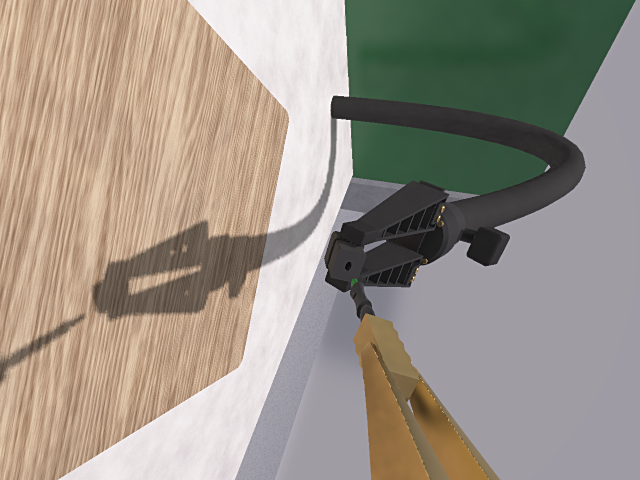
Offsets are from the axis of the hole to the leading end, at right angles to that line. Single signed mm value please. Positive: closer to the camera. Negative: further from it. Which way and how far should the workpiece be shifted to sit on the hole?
3.4
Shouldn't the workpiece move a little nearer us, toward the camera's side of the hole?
Yes
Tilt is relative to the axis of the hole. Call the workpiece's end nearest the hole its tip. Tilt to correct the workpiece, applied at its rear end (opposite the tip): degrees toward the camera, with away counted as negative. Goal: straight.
-4.6°
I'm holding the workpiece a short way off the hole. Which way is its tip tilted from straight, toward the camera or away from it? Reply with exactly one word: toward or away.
away
